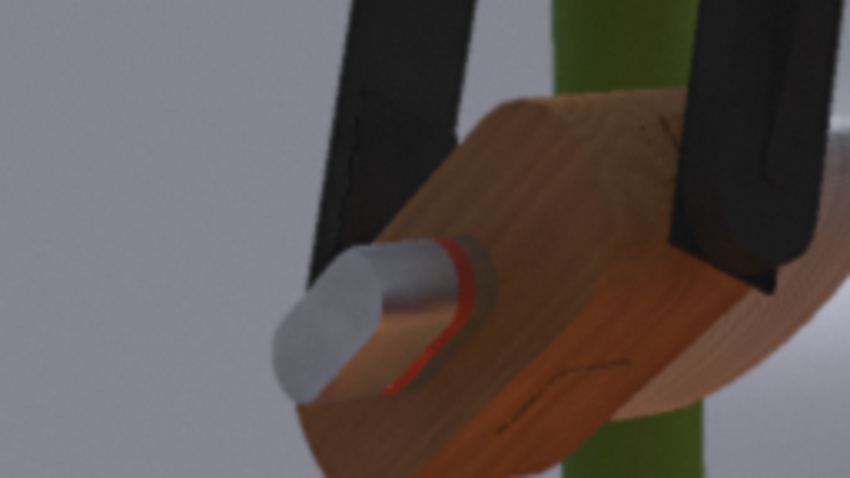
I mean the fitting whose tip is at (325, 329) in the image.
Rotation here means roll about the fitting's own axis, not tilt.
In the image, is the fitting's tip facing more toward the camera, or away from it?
toward
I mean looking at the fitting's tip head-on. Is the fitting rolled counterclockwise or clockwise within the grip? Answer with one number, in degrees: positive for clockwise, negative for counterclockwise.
-19
